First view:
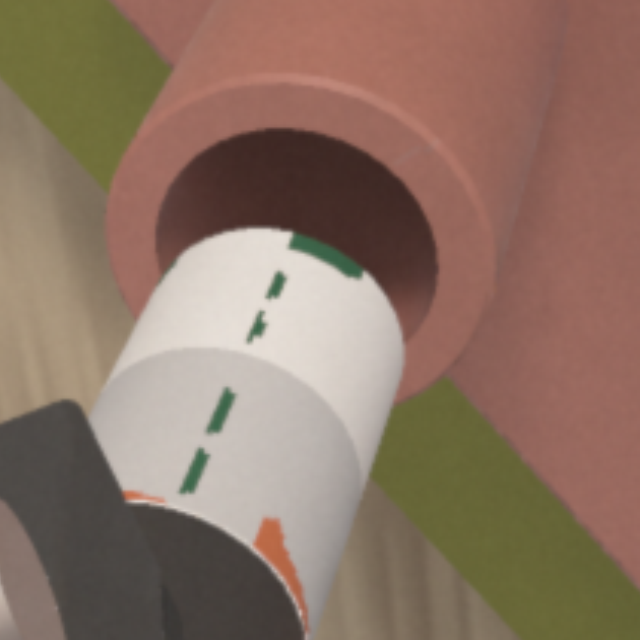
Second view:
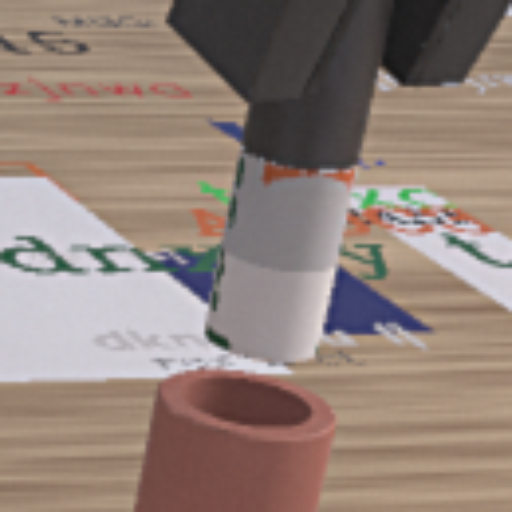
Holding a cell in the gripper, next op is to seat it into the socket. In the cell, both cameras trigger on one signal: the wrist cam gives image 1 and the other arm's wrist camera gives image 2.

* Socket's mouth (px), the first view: (294, 257)
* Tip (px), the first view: (275, 339)
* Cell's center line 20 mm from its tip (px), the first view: (181, 561)
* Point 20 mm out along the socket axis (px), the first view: (209, 456)
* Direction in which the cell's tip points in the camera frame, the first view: [0.30, -0.57, 0.76]
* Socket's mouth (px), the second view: (246, 401)
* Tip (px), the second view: (259, 343)
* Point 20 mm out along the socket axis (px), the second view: (277, 254)
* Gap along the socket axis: 8.3 mm
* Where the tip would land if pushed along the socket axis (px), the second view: (247, 404)
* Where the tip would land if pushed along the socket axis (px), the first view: (307, 262)
